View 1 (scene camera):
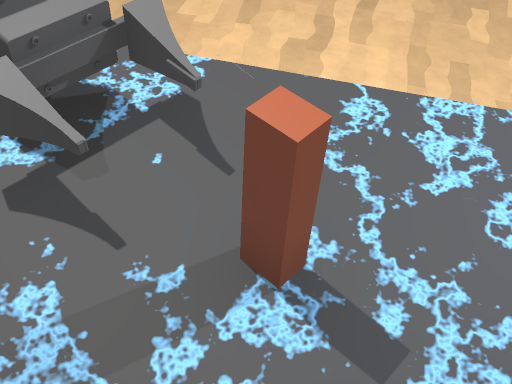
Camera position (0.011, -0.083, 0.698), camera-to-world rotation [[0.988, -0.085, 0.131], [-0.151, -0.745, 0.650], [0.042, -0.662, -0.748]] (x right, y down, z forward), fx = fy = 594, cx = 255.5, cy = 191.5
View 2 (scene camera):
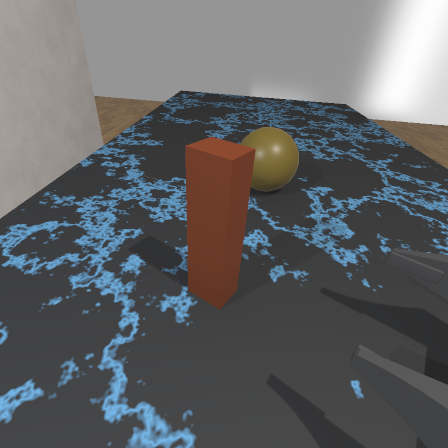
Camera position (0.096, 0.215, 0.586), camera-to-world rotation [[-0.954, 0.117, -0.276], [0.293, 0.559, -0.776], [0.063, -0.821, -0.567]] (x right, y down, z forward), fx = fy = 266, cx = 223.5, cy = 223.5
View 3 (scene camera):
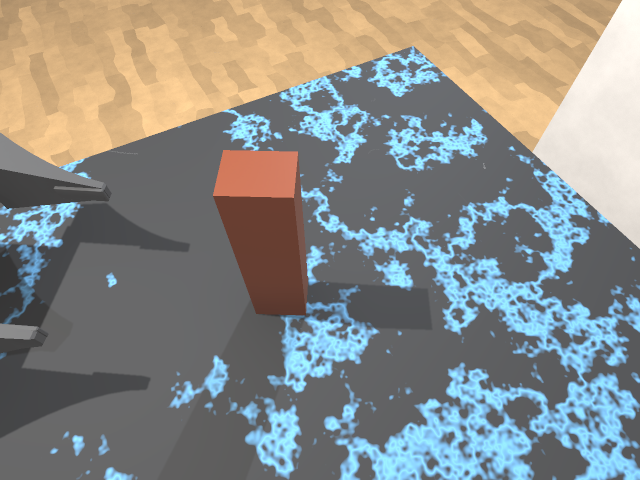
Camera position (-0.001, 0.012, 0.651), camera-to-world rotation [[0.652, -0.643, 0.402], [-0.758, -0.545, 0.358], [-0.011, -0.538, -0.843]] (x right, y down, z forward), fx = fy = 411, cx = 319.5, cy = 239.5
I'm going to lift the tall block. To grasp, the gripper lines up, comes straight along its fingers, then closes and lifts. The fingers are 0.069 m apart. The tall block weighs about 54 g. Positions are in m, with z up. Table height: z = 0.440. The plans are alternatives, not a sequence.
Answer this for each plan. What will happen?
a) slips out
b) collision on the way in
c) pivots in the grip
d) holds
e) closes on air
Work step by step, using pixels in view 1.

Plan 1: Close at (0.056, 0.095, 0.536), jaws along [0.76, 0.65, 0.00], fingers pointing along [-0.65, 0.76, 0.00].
Open fingertips: (226, 167) and (333, 84)
Their height above the table: 0.096 m
Way in: clear.
The fingers overlap it by 0.016 m from their tips.
Width at the pads: 0.021 m
Once gripped, the pads press on it head-on.
Weight: about 54 g
Center of mass: (279, 197)
The pads can hold that.
Answer: d

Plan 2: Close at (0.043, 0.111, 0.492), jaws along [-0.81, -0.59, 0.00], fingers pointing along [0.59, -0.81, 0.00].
Open fingertips: (187, 208) and (292, 138)
Their height above the table: 0.052 m
Way in: clear.
Between the pads: nothing. They close 0.009 m short of it.
Answer: e
